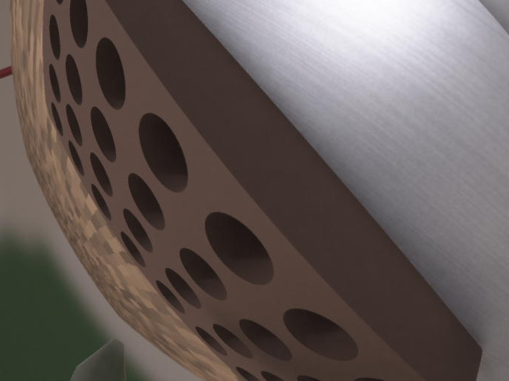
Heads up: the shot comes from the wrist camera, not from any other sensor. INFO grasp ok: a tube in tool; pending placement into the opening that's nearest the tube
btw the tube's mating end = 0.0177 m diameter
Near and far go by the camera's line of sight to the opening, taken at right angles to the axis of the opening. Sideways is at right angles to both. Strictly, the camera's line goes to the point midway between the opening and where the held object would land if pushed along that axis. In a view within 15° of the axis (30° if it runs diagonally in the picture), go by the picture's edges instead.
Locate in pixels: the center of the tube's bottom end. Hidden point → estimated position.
(118, 342)
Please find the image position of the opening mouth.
(182, 288)
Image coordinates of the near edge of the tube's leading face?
(118, 340)
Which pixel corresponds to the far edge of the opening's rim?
(177, 292)
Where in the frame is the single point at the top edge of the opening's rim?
(165, 268)
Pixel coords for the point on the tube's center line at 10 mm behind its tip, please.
(107, 366)
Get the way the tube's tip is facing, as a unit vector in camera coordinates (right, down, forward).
[0.02, -0.44, 0.90]
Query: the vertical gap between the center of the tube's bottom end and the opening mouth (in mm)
34.4
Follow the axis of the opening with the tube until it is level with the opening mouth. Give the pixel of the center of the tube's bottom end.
(186, 286)
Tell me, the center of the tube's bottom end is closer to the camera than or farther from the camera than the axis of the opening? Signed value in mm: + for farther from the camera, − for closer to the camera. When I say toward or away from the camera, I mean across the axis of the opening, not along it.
-6.8
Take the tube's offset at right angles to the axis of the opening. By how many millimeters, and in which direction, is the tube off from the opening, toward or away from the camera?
6.8 mm toward the camera
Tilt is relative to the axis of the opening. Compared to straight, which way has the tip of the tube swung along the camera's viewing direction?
Away from the camera
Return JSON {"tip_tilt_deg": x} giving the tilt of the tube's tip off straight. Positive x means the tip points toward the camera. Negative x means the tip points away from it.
{"tip_tilt_deg": -22.0}
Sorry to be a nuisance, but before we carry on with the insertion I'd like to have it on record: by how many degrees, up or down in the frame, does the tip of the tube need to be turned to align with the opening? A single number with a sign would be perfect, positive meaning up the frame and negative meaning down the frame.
-22.2°
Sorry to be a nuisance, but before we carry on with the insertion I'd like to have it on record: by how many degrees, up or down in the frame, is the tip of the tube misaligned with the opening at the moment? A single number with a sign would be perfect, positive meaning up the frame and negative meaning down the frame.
+22.2°
